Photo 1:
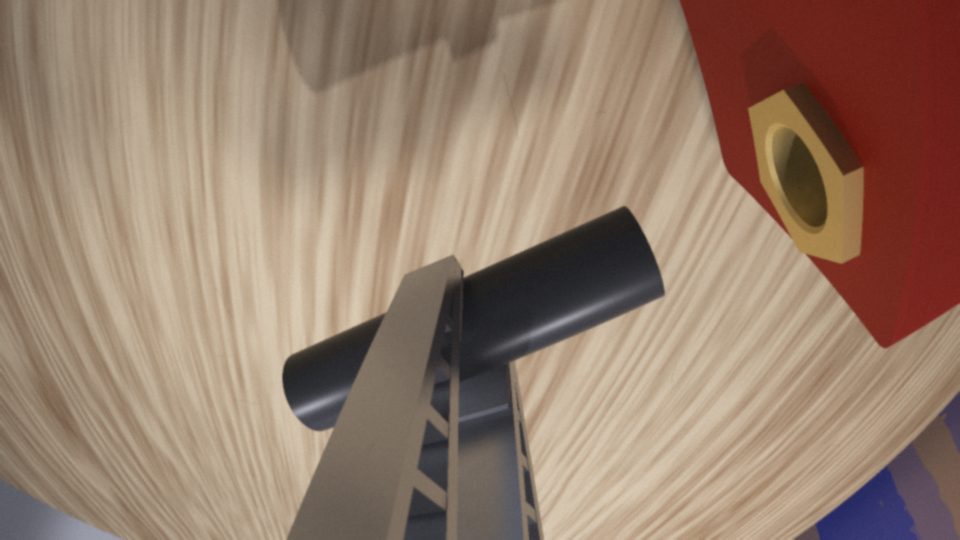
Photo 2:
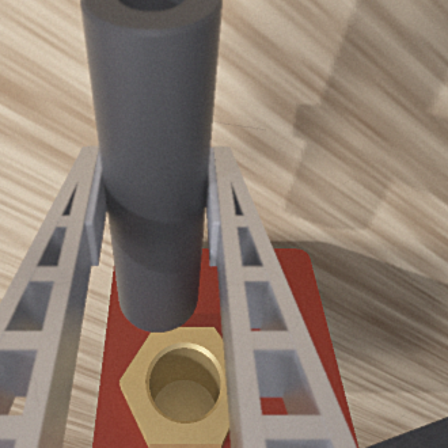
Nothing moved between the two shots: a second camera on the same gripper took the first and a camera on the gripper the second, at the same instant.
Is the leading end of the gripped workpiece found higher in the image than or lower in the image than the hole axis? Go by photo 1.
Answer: Lower

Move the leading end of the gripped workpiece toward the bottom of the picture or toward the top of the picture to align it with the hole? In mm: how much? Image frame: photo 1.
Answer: Up, 2 mm

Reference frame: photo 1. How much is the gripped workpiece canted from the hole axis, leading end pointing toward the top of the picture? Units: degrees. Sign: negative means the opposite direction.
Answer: 2

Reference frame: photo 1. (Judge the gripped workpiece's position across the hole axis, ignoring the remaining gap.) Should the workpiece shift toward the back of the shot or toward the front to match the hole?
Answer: Toward the front

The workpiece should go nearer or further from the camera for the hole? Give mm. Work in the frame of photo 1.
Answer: Nearer, 11 mm.

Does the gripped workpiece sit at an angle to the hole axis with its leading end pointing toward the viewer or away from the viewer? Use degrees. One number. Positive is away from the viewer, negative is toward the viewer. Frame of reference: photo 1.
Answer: 4

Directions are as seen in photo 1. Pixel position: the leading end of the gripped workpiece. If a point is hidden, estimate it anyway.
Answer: (643, 251)

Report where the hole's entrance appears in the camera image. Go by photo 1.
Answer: (794, 179)

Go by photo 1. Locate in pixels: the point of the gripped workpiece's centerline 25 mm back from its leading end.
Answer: (546, 294)

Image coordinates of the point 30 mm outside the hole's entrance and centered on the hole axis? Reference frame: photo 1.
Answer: (679, 227)

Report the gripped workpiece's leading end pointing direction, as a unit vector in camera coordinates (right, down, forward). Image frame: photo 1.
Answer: [0.90, -0.40, -0.18]

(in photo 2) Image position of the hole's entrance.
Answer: (185, 380)

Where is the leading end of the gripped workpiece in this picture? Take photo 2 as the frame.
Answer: (158, 293)

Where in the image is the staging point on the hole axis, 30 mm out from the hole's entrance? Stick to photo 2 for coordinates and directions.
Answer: (186, 331)

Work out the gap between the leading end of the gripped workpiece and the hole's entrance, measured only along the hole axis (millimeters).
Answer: 38 mm

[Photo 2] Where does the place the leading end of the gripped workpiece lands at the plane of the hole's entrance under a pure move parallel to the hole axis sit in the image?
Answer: (161, 359)

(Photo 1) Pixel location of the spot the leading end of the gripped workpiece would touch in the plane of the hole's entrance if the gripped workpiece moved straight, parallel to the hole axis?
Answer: (781, 193)
